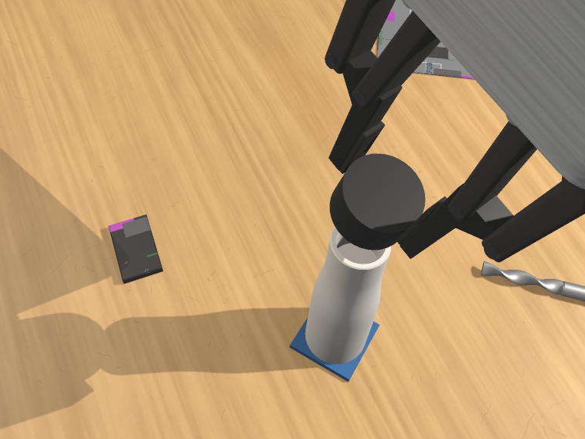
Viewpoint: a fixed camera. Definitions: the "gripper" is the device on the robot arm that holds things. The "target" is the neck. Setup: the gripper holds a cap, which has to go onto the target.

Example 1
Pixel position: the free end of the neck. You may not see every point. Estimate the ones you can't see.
x=360, y=241
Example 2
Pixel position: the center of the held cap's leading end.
x=368, y=211
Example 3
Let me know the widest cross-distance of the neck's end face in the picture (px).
60 px
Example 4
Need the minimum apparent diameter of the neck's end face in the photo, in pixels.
50 px
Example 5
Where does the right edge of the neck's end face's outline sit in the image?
x=389, y=249
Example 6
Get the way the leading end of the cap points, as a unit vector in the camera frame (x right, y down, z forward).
[-0.25, 0.43, 0.87]
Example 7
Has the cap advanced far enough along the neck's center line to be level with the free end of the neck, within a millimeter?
No
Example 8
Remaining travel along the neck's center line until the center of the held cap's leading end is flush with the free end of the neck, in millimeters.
21.4 mm
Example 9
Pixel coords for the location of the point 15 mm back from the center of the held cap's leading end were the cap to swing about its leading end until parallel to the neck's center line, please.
x=375, y=187
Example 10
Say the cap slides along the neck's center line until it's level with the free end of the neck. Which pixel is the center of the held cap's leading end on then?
x=360, y=241
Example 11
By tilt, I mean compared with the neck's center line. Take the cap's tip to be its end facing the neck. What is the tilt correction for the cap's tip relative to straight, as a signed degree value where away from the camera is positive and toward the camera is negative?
-7°
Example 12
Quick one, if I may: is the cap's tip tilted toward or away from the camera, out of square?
Away
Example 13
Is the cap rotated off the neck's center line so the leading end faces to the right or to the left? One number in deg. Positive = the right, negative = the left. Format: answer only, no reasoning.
-11
